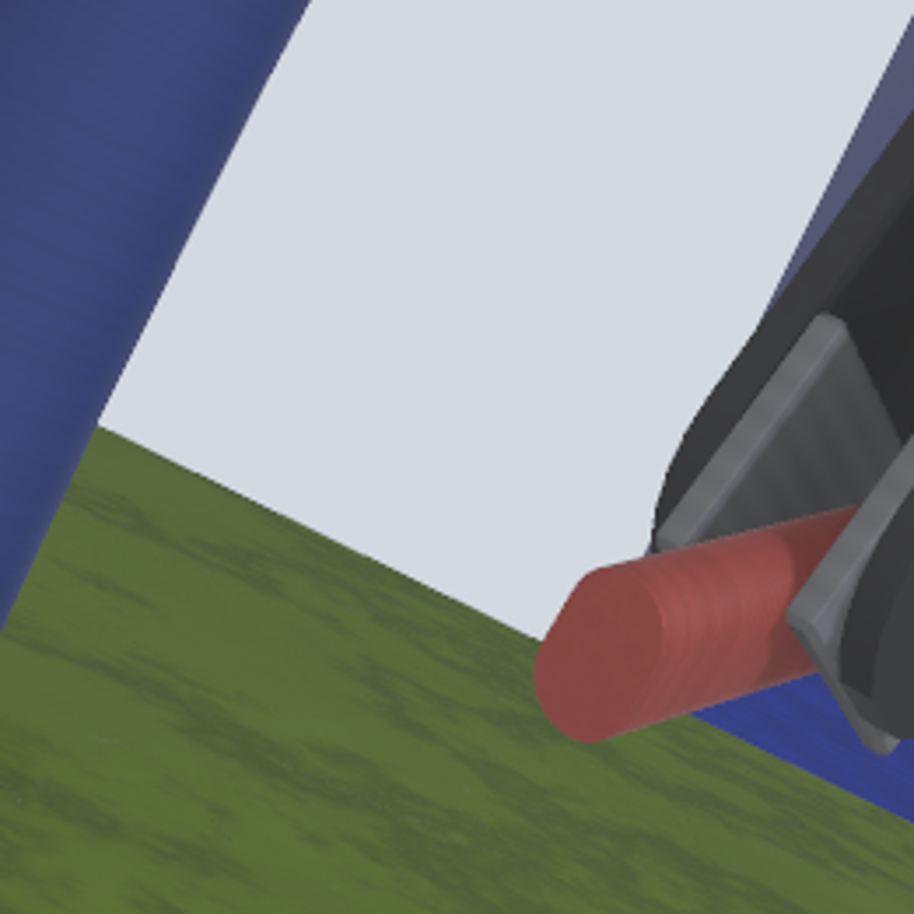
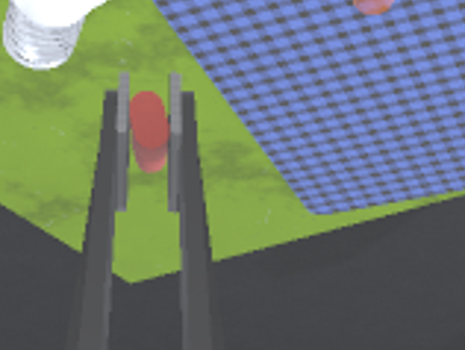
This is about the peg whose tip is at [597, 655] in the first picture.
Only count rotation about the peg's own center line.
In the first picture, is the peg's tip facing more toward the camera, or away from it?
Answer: toward
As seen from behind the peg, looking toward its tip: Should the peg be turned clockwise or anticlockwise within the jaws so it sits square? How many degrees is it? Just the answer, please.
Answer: 15 degrees clockwise
